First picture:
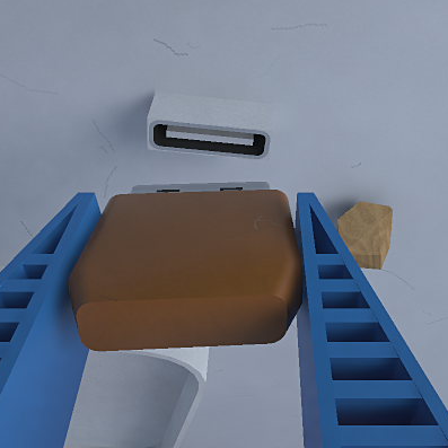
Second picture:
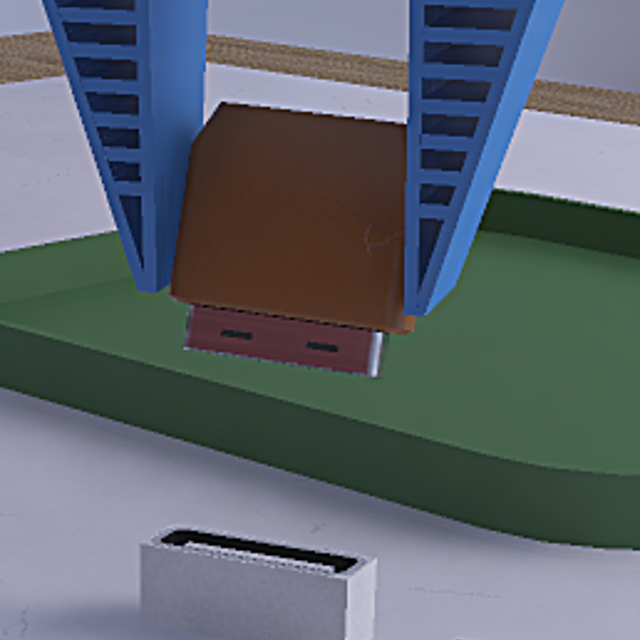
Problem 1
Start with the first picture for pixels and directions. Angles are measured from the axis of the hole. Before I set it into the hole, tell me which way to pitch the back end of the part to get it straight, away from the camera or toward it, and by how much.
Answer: Away from the camera by 17°
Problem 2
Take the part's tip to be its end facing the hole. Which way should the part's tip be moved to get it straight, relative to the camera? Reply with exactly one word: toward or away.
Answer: toward
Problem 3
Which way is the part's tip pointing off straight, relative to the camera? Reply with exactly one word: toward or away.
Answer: away
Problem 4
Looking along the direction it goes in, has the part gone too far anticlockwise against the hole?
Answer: Yes
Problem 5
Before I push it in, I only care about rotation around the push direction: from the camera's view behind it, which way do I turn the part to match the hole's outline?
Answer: Clockwise
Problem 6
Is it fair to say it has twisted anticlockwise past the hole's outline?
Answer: Yes
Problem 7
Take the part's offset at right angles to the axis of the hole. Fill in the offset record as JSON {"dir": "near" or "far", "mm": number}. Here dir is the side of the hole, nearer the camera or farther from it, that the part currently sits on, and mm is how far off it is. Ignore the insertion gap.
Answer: {"dir": "near", "mm": 5.8}
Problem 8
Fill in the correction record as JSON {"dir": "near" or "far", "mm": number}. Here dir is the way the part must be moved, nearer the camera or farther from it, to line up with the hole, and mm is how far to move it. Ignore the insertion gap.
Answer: {"dir": "far", "mm": 5.8}
